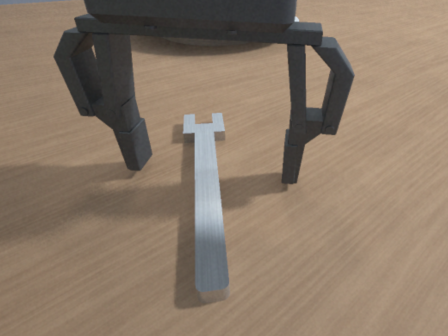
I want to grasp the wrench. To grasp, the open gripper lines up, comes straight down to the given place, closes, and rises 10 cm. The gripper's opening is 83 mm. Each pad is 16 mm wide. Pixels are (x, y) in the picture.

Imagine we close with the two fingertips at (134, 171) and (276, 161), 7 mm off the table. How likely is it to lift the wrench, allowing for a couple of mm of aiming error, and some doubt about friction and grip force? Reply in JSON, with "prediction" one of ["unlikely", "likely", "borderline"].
{"prediction": "borderline"}
